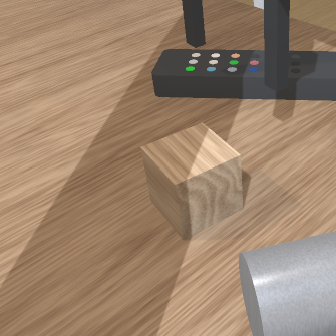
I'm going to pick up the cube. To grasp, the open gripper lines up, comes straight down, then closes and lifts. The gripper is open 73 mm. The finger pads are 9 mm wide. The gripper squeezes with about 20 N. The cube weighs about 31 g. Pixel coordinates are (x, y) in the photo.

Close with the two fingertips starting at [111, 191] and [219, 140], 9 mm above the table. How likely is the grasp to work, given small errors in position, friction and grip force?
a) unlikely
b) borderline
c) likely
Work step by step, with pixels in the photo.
Way in: clear.
Between the pads: nothing. They close 6 mm to the side of it.
Answer: a
